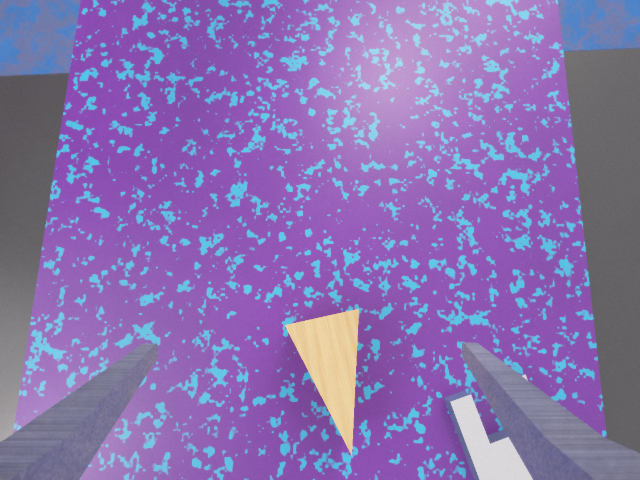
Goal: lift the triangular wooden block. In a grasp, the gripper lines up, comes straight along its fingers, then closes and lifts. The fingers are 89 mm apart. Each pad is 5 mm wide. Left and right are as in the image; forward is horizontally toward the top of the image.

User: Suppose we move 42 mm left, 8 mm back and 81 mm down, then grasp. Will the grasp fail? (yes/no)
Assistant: yes
